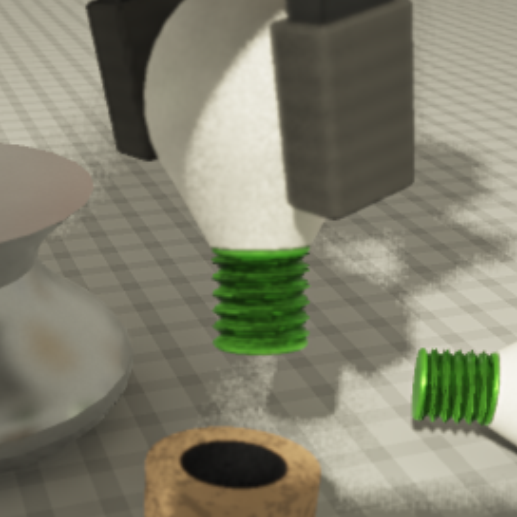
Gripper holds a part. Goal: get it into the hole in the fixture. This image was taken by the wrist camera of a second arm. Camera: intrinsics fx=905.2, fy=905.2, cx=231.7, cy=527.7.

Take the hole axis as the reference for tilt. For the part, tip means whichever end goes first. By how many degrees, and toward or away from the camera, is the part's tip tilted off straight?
8 degrees, toward the camera.
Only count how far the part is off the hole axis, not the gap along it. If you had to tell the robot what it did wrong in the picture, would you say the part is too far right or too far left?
I'd say it's too far right.
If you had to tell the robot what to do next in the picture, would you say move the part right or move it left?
I'd say move it left.
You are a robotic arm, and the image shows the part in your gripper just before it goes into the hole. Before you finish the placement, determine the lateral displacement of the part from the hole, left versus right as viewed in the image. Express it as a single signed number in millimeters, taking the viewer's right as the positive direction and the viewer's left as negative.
+2.4 mm
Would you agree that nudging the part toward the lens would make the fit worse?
No
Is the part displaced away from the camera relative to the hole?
Yes
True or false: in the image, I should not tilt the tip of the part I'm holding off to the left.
False
